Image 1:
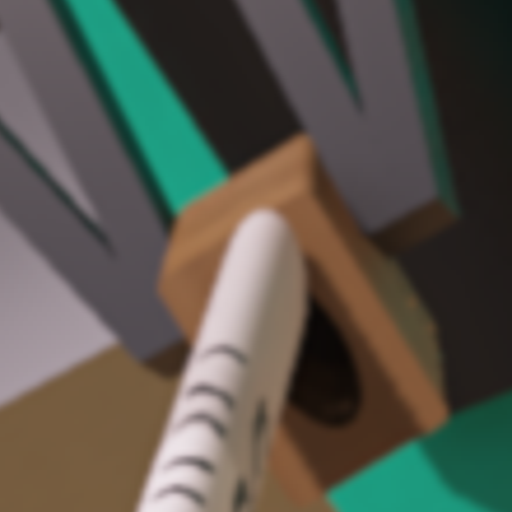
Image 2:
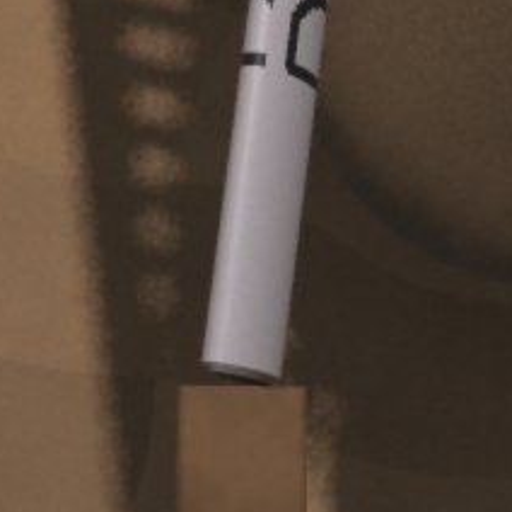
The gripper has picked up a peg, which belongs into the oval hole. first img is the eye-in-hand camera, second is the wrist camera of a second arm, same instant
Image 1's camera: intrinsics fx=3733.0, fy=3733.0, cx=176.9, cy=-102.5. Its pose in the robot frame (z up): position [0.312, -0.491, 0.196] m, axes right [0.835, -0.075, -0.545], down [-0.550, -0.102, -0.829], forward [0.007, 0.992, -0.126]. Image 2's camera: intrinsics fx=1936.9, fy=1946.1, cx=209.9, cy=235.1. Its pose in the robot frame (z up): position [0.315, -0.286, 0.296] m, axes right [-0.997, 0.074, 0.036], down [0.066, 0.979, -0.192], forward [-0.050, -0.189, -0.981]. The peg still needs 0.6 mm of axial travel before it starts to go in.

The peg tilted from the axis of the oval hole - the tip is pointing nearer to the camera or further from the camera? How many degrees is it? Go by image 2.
nearer, 4.4°
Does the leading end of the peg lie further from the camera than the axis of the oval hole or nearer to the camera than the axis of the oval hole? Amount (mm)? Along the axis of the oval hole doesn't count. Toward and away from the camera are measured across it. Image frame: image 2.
nearer, 3.7 mm
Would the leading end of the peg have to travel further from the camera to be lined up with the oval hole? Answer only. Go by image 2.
yes
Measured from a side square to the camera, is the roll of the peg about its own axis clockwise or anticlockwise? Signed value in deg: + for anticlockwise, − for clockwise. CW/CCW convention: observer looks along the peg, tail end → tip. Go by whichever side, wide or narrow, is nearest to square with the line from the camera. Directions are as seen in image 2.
-32.5
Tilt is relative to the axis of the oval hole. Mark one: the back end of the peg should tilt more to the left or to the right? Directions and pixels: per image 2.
left
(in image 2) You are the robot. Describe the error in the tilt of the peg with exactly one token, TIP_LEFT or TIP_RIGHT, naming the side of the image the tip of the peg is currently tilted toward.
TIP_LEFT
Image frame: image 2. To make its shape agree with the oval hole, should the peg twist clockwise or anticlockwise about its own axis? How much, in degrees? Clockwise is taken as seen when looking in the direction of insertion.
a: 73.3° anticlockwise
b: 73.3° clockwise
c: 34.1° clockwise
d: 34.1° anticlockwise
d
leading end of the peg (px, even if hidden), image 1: (264, 291)
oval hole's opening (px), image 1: (302, 350)
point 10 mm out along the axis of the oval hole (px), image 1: (300, 388)
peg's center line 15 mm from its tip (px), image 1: (237, 384)
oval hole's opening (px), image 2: (239, 388)
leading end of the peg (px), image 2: (240, 378)
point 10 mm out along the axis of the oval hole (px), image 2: (240, 257)
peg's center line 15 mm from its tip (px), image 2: (265, 182)
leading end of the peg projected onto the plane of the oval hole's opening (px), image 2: (240, 387)
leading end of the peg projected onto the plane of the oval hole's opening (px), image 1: (265, 289)
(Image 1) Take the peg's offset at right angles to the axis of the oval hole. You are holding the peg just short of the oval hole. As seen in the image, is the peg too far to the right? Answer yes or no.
No
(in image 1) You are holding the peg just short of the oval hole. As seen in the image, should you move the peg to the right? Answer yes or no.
Yes
